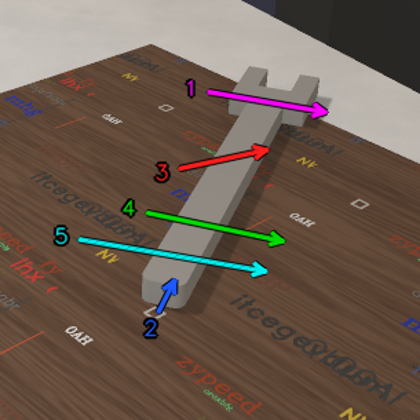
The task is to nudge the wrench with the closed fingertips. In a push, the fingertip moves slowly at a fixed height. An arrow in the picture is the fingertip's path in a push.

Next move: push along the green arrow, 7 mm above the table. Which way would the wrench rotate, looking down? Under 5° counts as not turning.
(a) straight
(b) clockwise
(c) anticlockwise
c
